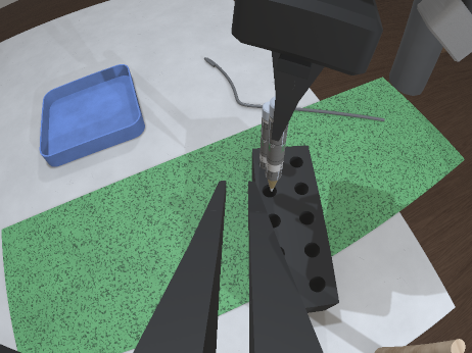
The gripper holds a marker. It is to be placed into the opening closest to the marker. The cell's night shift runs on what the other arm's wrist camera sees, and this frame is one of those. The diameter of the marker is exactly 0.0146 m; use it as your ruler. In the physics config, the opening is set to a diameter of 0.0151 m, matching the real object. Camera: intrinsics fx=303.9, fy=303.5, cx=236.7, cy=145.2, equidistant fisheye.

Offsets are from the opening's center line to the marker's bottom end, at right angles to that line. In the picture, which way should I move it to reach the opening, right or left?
left
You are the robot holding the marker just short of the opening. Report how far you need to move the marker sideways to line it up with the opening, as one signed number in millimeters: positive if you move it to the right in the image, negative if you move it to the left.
-1.9 mm
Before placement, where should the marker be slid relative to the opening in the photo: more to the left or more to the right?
It should be slid more to the left.
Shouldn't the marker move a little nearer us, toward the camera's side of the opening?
No
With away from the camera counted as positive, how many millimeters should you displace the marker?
4.8 mm
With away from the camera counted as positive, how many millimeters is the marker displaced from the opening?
-4.8 mm
